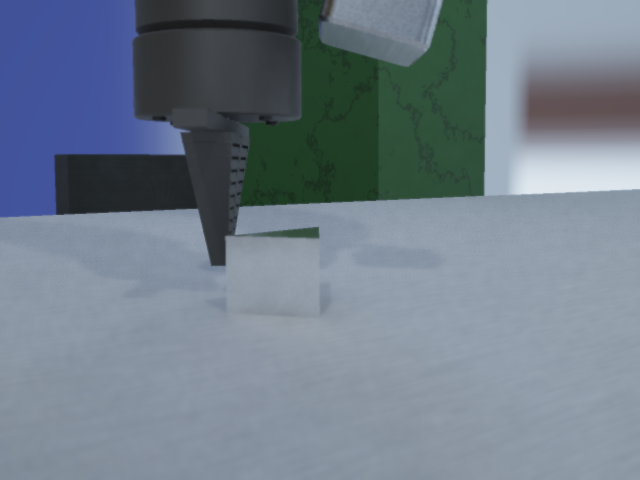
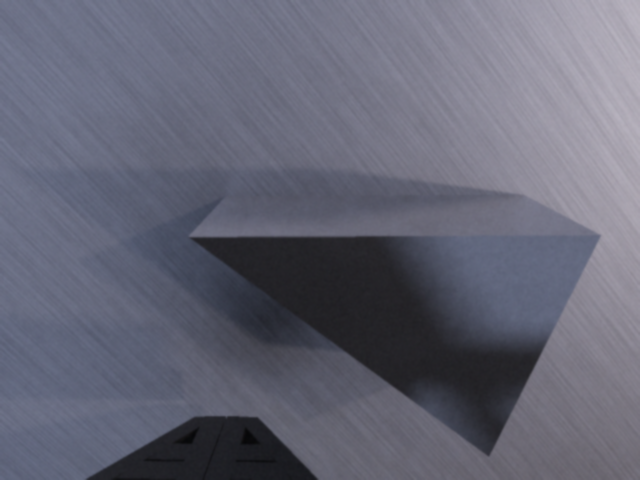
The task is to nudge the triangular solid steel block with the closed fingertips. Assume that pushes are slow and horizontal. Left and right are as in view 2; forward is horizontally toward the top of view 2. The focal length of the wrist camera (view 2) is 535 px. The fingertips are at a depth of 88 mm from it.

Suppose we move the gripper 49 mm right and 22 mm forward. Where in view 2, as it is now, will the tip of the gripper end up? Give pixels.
[541, 310]

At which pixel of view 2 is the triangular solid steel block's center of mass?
[411, 280]

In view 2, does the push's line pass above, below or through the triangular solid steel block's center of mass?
Below it

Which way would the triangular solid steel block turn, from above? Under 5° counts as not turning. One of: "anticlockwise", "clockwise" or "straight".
anticlockwise
